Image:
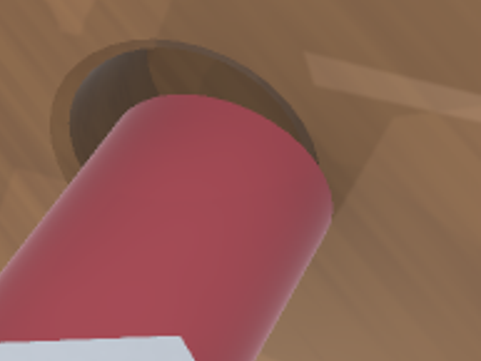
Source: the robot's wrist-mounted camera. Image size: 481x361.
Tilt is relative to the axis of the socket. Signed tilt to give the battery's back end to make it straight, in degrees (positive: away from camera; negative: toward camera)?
-10°
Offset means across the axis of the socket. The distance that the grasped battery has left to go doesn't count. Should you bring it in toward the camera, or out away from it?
Out away from it
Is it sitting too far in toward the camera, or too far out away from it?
Too far in toward the camera
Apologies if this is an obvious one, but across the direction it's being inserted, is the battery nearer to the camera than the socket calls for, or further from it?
nearer
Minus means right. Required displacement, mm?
4 mm
